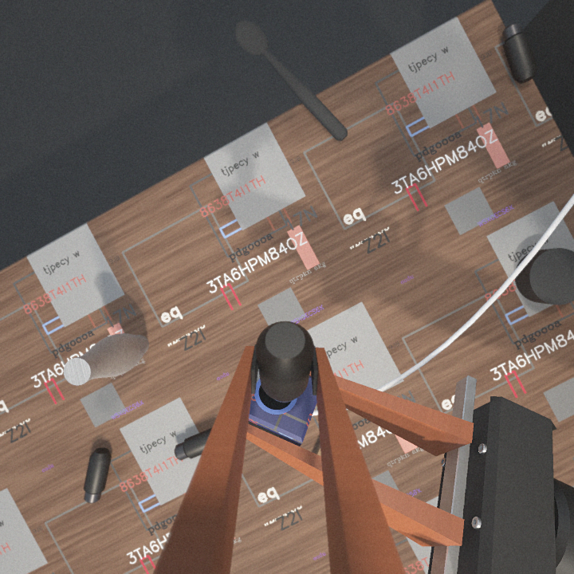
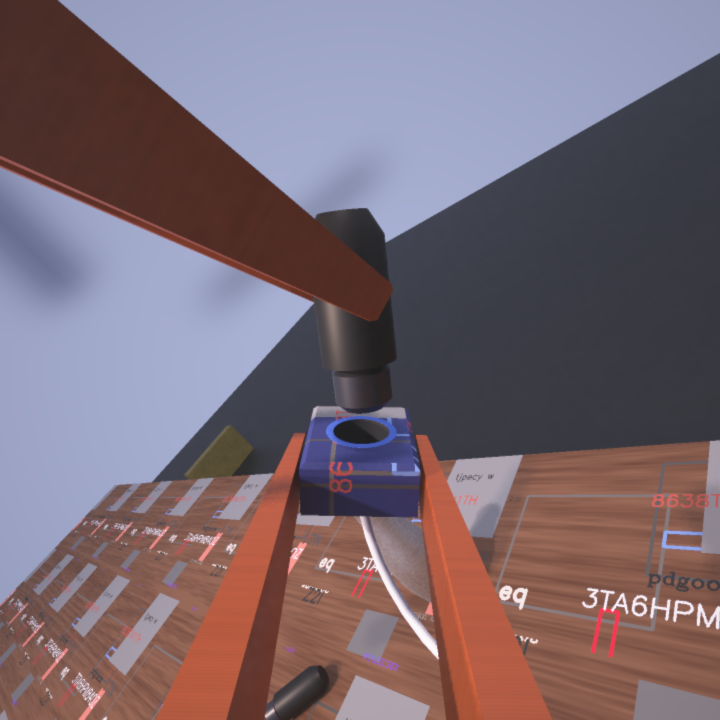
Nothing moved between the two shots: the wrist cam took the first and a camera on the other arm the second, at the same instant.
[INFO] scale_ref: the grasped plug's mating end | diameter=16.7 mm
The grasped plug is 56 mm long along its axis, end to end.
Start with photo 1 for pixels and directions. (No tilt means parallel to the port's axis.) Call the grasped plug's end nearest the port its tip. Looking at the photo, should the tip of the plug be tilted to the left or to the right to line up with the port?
To the left.
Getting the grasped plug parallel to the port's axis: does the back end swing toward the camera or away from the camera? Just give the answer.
Away
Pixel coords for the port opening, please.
[276, 392]
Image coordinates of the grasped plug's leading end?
[284, 386]
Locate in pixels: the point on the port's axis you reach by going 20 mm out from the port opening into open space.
[281, 376]
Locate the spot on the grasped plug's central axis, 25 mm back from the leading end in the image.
[284, 368]
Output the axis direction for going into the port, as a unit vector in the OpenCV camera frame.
[-0.15, 0.57, 0.81]
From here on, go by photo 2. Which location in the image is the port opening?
[361, 431]
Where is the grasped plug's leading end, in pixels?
[364, 407]
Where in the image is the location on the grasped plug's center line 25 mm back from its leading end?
[355, 323]
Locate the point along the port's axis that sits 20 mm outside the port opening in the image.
[362, 369]
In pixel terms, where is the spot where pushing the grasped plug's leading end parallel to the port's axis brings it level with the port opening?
[364, 434]
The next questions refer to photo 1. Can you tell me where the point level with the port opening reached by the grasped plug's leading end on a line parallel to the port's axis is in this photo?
[281, 392]
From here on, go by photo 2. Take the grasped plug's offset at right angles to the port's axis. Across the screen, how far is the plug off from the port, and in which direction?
1.0 mm to the right
